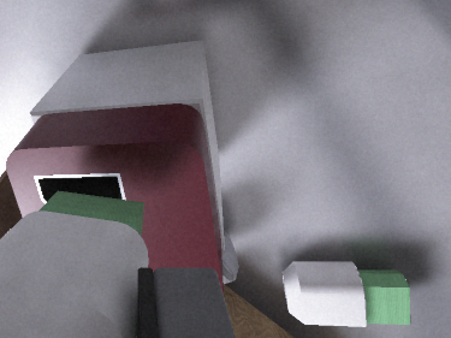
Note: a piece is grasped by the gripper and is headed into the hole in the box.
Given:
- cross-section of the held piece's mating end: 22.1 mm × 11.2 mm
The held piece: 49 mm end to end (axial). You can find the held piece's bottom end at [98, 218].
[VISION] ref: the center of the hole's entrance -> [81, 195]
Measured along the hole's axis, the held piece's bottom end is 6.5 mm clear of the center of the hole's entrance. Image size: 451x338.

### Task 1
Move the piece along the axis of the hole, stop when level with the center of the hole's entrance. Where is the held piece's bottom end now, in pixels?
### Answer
[105, 200]
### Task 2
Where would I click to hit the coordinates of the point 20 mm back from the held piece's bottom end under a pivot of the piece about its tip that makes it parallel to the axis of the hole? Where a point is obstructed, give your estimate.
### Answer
[73, 293]
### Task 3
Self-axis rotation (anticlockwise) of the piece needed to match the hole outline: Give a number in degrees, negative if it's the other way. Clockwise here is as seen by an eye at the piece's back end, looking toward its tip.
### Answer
11
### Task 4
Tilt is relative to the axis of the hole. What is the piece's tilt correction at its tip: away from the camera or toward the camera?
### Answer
The tip needs 20° toward the camera.
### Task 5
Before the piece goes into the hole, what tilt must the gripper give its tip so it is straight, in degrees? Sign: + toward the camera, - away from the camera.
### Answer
+20°
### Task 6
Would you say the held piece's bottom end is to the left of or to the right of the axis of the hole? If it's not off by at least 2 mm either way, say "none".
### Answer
Right
